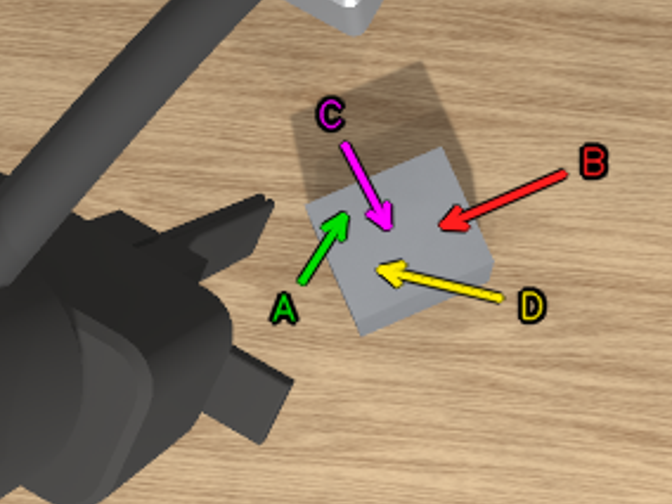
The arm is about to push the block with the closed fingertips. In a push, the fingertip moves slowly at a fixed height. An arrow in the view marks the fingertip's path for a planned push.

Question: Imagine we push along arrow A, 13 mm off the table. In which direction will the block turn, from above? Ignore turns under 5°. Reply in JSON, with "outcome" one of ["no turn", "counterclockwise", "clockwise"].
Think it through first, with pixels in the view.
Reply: The push goes from (302, 281) to (343, 216).
In the view, it goes mostly up.
The center of mass is at (400, 244). Projected to the push's height, it's at (400, 249).
The push's line passes left of the center of mass.
Pushing up, left of the center of mass, turns it clockwise.
Answer: {"outcome": "clockwise"}
